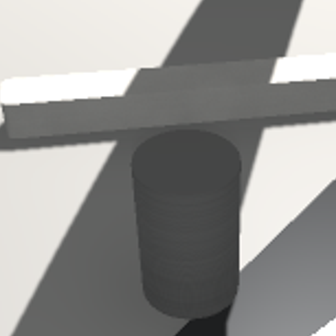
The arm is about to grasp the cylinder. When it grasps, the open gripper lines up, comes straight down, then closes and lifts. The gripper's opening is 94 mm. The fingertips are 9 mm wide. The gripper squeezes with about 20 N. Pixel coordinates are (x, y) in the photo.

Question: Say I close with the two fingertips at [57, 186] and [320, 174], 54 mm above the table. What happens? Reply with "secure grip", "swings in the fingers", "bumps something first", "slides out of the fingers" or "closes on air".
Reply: secure grip
